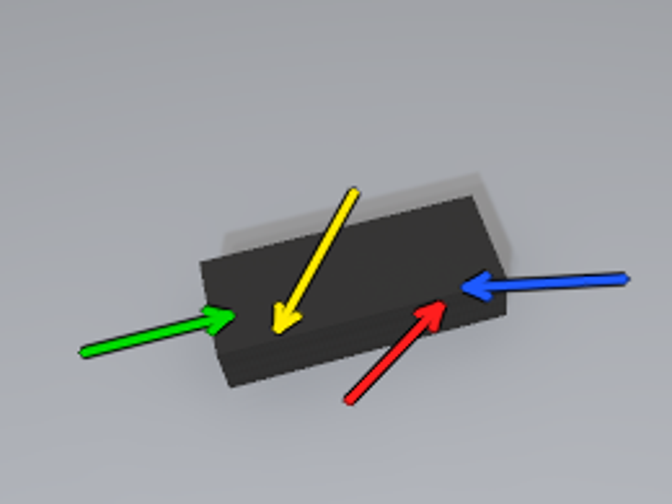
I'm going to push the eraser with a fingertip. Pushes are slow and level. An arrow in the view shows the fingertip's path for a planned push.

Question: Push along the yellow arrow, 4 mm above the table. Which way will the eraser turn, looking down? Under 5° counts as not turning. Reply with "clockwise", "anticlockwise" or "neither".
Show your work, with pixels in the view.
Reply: The push goes from [354, 192] to [278, 328].
In the view, it goes mostly down.
The center of mass is at [354, 289]. Projected to the push's height, it's at [355, 293].
The push's line passes left of the center of mass.
Pushing down, left of the center of mass, turns it counterclockwise.
Answer: anticlockwise
